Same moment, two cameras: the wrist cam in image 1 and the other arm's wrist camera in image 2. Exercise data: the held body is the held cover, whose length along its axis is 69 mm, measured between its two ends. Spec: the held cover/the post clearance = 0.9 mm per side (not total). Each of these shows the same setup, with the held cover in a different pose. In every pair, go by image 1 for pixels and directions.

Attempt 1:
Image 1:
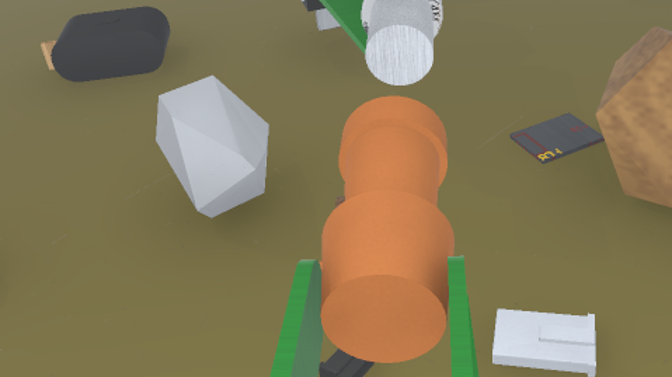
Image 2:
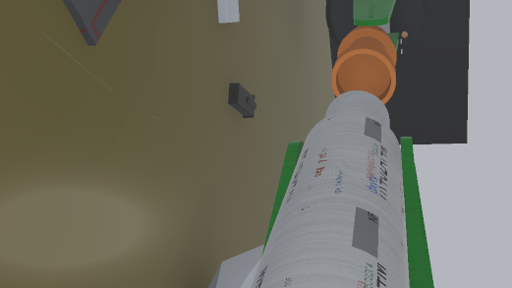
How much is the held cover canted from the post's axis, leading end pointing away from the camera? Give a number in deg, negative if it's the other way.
0

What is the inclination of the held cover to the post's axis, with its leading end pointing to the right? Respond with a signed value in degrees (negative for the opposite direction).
0

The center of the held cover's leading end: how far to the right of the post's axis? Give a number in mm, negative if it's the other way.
0.0

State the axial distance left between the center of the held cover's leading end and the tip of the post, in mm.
51.7 mm

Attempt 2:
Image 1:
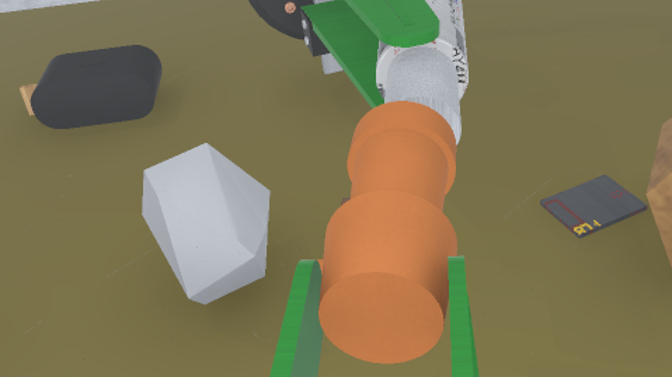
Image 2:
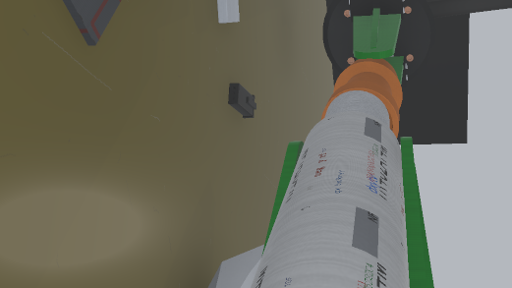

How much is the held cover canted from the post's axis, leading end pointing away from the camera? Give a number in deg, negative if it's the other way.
2

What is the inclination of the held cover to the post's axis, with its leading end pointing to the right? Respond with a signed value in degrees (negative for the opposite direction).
3

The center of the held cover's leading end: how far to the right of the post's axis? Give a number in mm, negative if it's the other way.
-4.9

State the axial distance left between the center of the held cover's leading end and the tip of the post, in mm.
7.7 mm

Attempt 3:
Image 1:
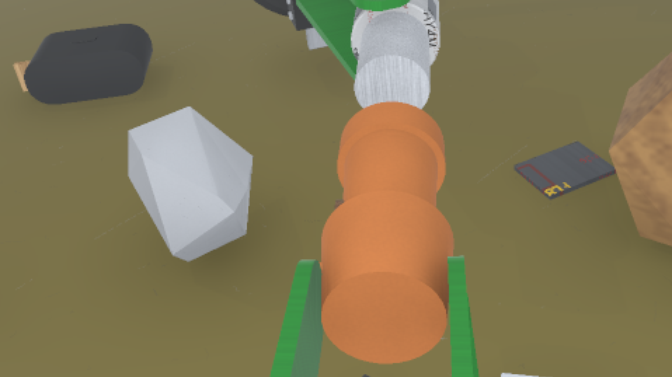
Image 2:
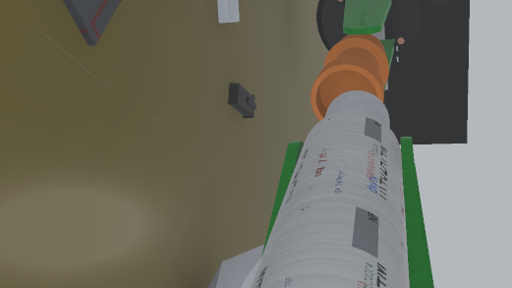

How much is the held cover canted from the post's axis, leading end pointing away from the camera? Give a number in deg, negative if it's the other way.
2

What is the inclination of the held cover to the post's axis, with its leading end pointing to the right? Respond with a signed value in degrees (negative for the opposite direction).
0

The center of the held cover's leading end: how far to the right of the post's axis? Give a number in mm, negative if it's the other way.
1.2

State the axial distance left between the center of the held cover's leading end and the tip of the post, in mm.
23.5 mm
